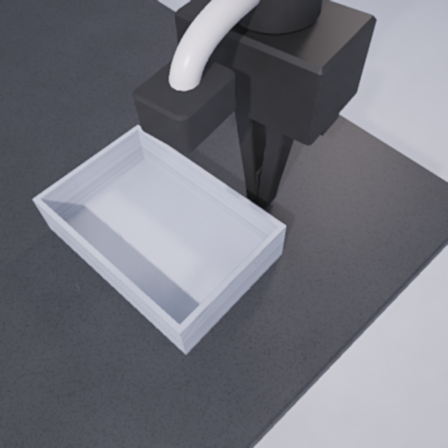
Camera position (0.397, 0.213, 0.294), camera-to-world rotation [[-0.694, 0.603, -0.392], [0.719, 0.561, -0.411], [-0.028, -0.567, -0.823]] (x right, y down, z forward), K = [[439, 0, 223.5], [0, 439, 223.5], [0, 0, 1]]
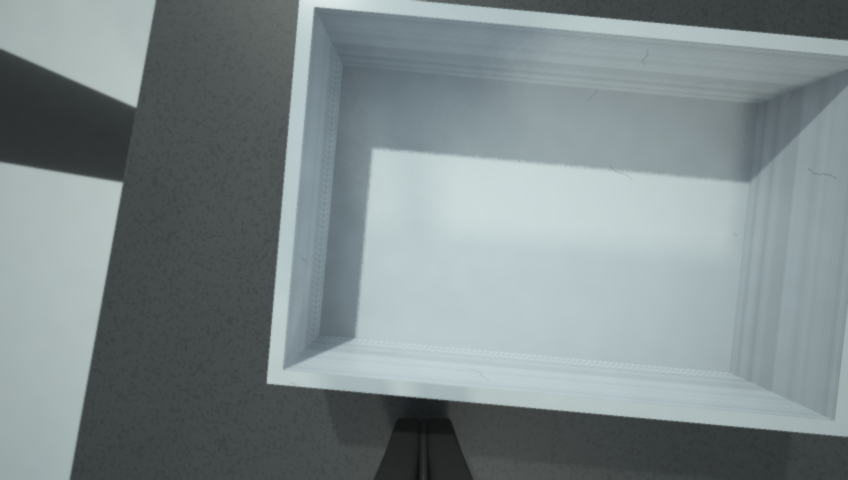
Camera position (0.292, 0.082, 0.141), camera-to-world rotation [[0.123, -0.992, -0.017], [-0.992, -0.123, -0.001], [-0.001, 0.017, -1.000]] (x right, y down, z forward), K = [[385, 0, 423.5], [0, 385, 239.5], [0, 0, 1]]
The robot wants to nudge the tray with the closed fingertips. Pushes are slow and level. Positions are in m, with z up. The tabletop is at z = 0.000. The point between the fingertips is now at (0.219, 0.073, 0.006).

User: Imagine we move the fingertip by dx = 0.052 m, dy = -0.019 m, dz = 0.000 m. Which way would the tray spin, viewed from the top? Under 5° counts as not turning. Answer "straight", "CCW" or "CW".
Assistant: straight
